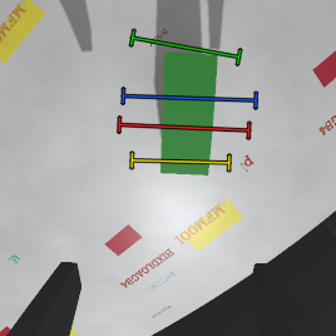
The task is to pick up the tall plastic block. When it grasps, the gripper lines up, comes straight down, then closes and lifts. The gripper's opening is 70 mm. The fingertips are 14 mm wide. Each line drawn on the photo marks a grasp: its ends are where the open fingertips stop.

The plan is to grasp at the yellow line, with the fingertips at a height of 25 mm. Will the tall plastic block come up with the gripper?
Yes.
